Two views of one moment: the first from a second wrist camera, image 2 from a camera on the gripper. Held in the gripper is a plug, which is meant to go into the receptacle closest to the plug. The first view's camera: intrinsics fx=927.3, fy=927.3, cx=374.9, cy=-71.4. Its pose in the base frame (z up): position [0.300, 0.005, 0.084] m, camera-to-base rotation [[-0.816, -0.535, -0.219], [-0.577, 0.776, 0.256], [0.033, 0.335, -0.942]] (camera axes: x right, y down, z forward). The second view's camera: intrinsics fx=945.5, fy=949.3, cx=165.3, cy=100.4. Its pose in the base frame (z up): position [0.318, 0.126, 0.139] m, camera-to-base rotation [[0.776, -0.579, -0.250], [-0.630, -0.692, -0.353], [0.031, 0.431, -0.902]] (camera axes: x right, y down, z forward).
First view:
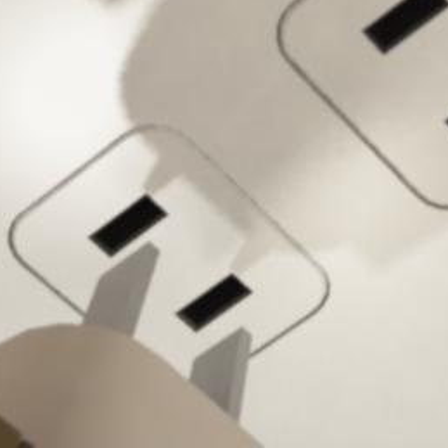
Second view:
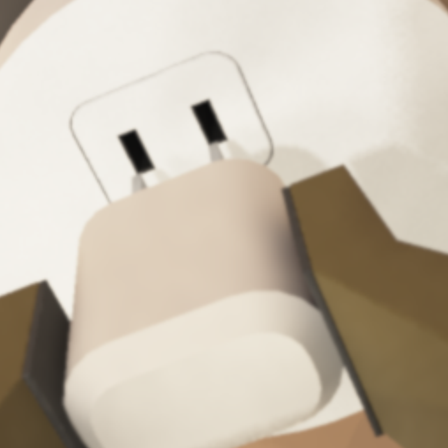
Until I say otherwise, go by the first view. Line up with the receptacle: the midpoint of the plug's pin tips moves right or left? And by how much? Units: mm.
Left, 1 mm
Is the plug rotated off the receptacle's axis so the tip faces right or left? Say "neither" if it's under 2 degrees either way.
neither
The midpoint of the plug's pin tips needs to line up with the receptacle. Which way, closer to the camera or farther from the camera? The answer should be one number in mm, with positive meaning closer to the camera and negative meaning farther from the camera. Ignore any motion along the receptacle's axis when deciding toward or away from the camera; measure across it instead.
-2
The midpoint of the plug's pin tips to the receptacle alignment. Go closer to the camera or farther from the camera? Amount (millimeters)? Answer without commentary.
Farther, 2 mm
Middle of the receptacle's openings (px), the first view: (171, 265)
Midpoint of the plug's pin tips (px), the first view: (178, 303)
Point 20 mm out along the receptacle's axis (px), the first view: (129, 429)
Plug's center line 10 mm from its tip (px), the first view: (155, 388)
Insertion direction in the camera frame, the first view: [-0.03, -0.34, 0.94]
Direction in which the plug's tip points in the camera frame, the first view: [-0.01, -0.34, 0.94]
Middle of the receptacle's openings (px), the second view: (172, 138)
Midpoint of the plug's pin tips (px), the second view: (182, 174)
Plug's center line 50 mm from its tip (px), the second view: (205, 402)
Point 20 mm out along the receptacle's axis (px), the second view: (178, 204)
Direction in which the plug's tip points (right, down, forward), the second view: [-0.03, -0.41, 0.91]
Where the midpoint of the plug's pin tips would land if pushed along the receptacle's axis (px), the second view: (179, 151)
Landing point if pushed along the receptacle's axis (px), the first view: (190, 250)
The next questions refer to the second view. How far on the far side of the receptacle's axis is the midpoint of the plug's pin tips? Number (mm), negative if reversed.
3
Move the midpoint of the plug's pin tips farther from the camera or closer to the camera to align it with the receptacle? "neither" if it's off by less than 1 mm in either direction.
Closer
